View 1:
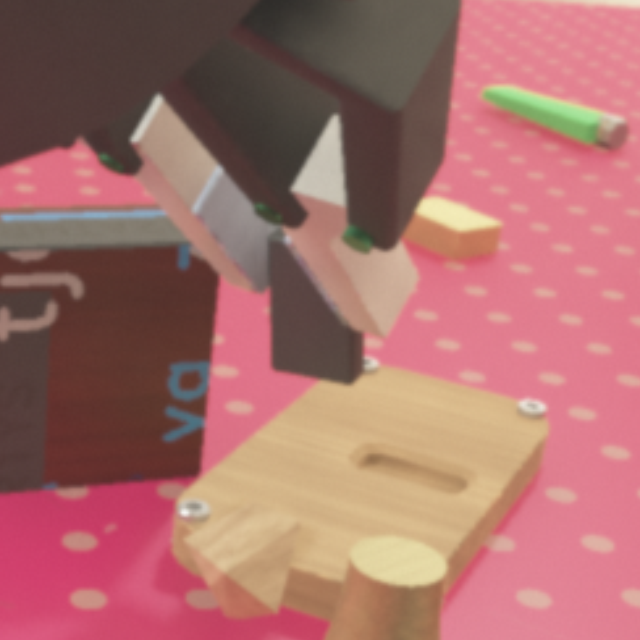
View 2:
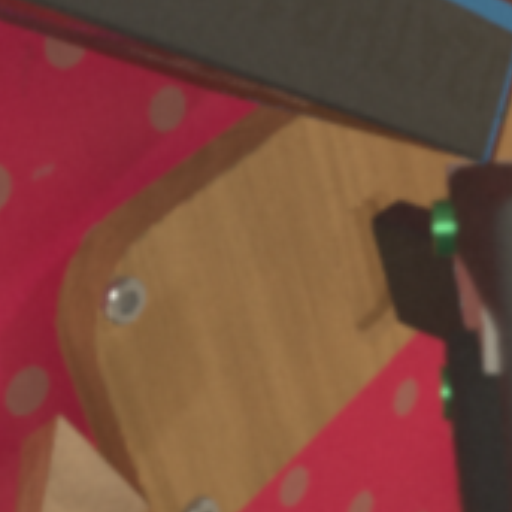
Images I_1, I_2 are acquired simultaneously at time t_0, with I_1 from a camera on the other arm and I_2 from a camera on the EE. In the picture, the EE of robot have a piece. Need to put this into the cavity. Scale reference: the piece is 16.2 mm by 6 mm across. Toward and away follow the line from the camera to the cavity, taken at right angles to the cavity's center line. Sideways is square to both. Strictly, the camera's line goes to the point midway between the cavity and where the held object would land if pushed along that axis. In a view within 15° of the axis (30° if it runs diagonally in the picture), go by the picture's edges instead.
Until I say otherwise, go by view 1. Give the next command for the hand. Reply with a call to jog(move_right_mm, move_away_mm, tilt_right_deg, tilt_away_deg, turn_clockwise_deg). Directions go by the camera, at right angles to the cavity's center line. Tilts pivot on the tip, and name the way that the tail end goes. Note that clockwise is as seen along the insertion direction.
jog(19.6, 7.1, 7, 5, -2)
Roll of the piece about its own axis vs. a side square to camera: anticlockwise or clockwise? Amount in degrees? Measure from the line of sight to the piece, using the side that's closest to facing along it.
25° clockwise
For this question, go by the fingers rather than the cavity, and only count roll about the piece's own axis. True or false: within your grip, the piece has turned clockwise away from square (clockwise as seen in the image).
False
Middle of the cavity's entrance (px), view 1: (412, 467)
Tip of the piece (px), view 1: (317, 372)
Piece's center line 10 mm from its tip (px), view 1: (316, 320)
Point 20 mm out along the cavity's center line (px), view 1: (430, 367)
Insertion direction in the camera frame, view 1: [-0.08, 0.87, 0.49]
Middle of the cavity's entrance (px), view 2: (374, 267)
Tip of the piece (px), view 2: (398, 261)
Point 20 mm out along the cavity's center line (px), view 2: (482, 306)
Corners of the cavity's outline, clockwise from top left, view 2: (337, 231), (382, 192), (408, 301), (365, 343)
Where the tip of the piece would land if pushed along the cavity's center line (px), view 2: (292, 224)
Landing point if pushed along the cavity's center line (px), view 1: (304, 468)
